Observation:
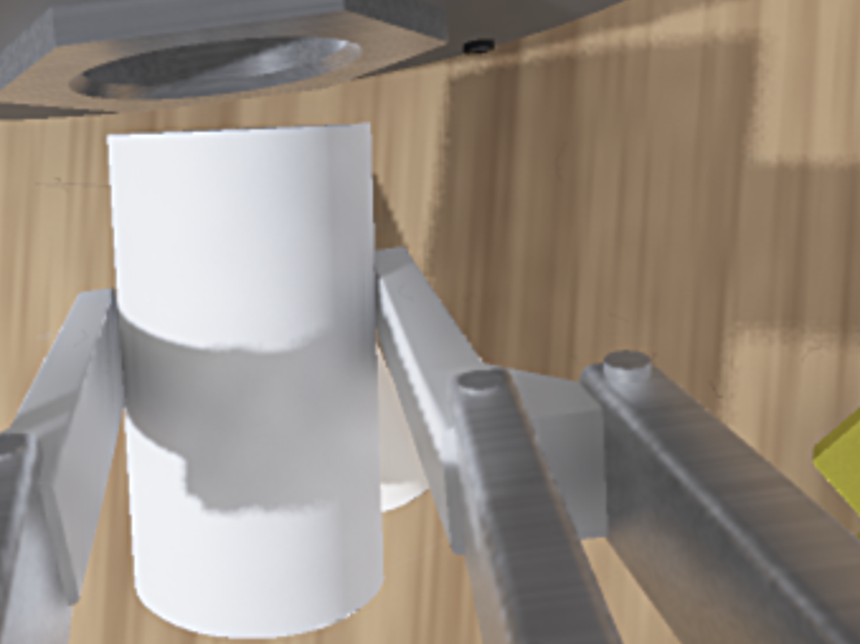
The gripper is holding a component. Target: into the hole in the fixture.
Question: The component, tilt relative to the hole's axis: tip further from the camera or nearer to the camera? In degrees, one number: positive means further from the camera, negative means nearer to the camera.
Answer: -7.3

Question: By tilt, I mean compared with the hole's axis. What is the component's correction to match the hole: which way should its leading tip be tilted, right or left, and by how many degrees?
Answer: Left, 4.1 degrees

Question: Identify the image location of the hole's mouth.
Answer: (215, 72)

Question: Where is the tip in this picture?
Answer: (239, 129)

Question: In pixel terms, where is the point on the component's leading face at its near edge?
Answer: (239, 130)

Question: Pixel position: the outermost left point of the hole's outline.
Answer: (84, 87)

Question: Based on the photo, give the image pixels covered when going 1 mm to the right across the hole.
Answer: 6.7

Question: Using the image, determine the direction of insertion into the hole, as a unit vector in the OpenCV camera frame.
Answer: [-0.12, -0.99, 0.00]

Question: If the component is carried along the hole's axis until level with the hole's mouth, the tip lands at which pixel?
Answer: (232, 71)

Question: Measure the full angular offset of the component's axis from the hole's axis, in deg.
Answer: 8.4°
